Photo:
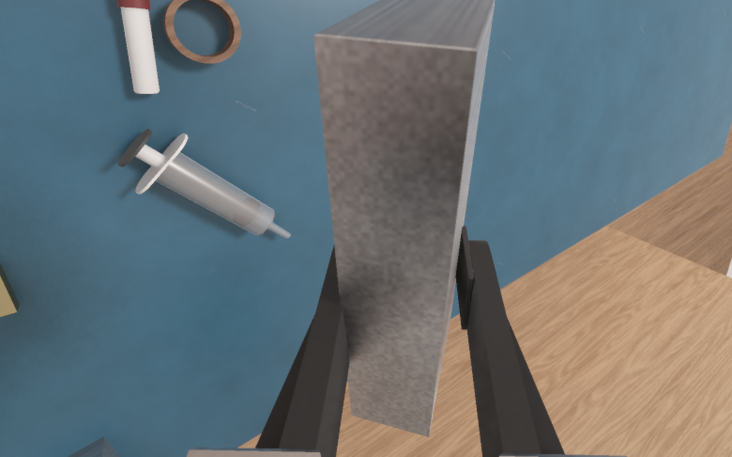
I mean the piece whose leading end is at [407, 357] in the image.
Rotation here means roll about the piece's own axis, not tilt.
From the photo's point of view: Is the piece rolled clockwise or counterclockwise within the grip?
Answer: clockwise
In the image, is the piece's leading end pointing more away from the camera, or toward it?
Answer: away
